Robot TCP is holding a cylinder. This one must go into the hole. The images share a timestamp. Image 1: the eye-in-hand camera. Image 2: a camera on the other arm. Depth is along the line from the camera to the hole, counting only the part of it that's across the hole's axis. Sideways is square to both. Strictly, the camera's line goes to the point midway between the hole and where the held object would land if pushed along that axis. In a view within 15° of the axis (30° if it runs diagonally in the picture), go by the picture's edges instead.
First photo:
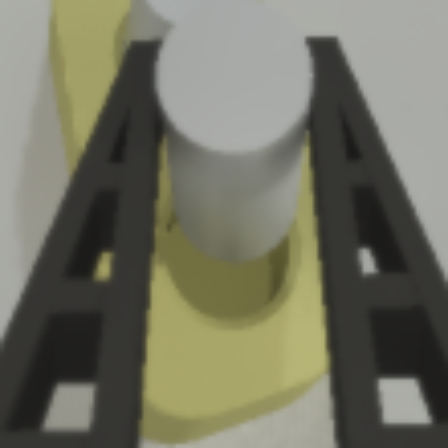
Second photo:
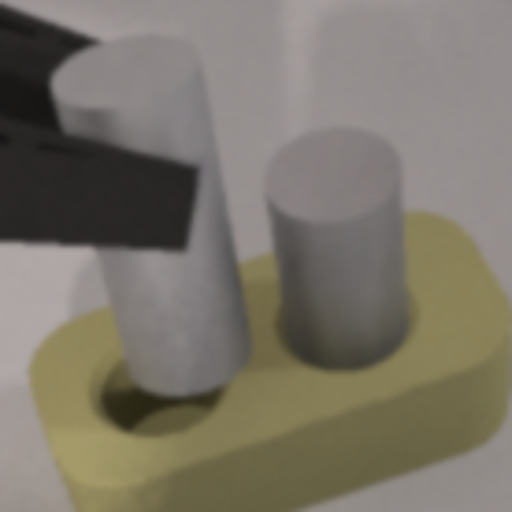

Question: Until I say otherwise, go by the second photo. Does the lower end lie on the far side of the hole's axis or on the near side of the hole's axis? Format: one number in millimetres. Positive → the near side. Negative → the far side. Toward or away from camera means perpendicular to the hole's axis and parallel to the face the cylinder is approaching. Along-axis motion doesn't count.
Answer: 1

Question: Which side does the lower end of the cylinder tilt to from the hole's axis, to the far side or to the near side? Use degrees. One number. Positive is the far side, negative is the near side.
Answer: -10

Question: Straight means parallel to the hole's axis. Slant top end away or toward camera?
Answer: toward

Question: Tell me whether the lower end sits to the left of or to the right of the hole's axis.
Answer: right

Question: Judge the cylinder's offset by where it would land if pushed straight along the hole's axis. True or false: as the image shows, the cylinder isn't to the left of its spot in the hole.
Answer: True
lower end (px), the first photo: (235, 190)
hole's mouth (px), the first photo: (229, 242)
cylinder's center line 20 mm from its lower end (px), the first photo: (235, 139)
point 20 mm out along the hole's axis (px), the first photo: (253, 193)
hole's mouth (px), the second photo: (159, 381)
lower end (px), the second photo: (190, 355)
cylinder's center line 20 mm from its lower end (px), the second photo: (161, 230)
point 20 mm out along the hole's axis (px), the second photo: (130, 277)
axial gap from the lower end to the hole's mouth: 5 mm
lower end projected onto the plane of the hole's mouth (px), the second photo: (195, 378)
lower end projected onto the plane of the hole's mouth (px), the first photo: (230, 201)
